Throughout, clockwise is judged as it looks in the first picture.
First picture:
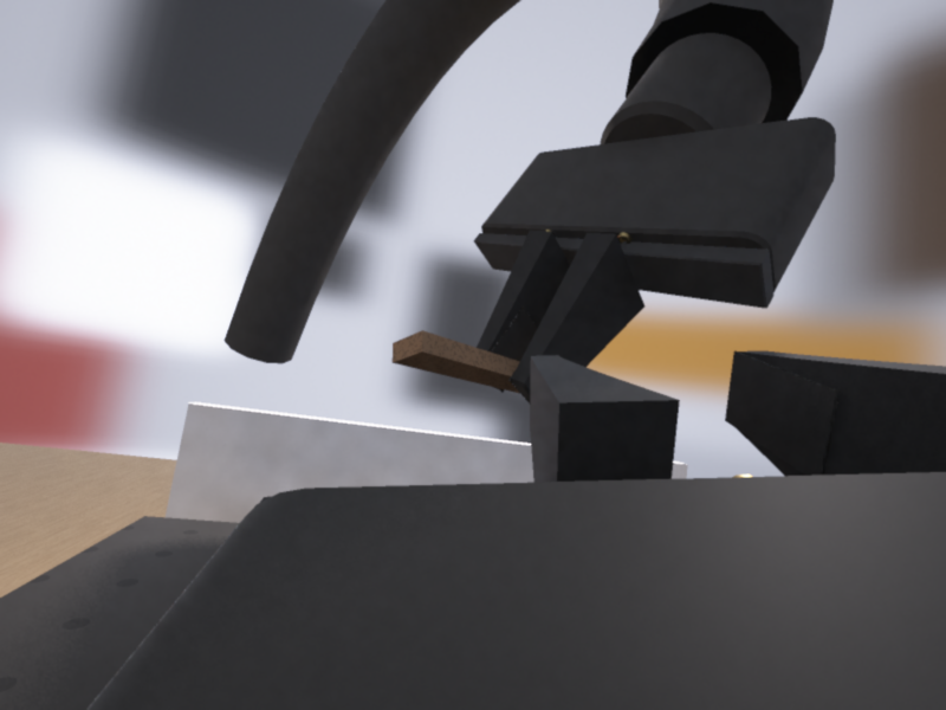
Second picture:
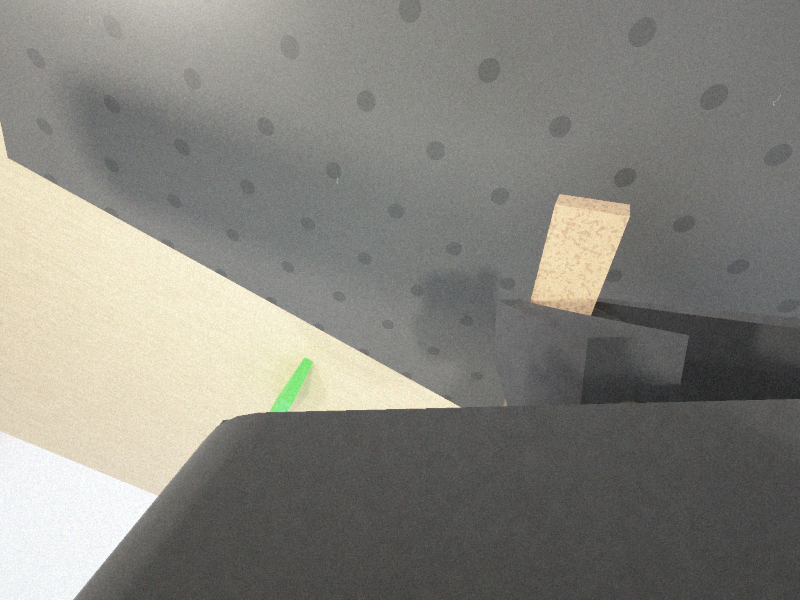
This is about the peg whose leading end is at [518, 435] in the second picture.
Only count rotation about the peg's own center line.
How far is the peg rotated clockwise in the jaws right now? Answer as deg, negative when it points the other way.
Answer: -28
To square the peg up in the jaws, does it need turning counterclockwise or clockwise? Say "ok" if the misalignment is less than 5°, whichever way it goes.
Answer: clockwise
